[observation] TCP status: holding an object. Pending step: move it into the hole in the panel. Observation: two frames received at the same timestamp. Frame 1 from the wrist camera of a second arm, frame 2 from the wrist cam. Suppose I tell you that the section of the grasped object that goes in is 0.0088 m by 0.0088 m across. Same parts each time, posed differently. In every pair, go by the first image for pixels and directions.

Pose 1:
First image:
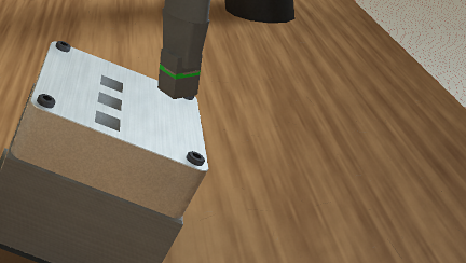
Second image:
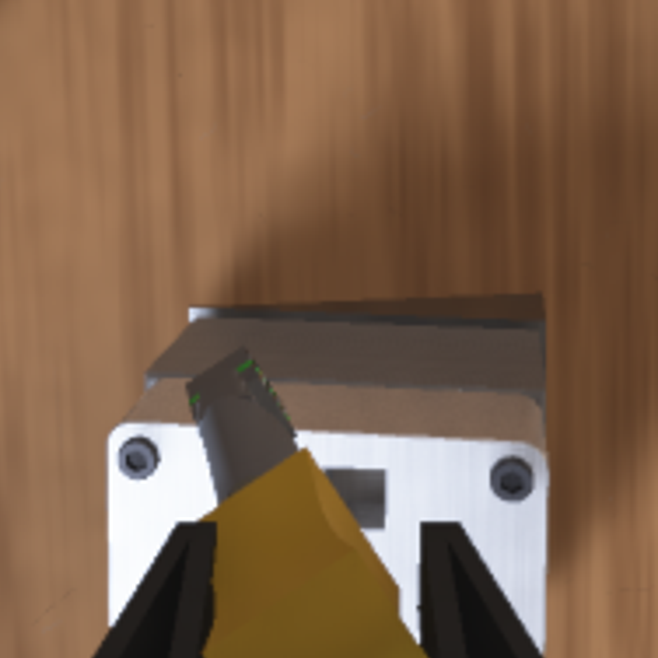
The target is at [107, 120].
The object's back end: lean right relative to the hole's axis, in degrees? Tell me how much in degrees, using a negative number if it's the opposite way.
-19
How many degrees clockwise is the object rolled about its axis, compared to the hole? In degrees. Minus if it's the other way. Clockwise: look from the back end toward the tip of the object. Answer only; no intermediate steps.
-32

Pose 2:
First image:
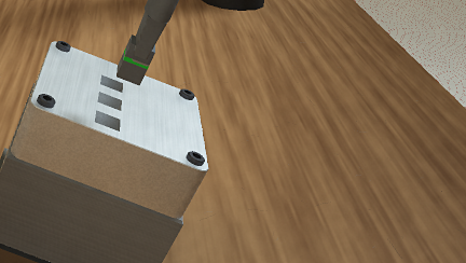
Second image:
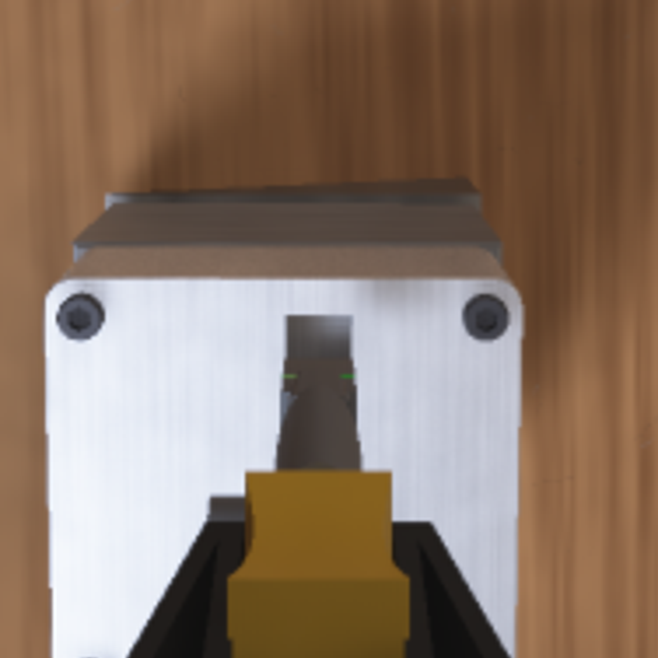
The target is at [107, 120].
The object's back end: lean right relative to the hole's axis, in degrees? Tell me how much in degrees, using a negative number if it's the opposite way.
0
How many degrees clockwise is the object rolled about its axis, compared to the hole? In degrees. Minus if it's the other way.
0
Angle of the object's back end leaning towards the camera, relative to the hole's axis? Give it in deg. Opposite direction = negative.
0
